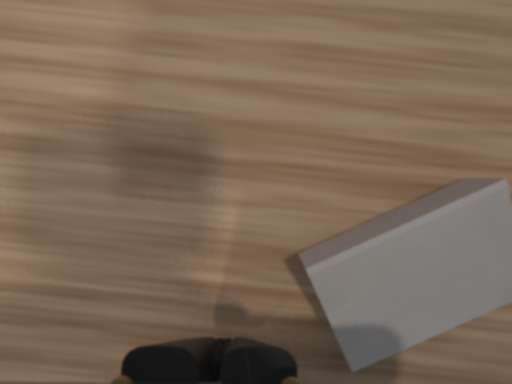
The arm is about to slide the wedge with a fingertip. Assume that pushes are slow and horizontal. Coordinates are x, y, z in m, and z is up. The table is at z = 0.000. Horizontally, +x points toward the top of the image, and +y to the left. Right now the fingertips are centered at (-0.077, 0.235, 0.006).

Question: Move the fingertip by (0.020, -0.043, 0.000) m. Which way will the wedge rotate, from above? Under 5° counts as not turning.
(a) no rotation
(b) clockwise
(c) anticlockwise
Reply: a

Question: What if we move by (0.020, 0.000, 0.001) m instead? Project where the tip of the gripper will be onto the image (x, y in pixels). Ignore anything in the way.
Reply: (225, 283)
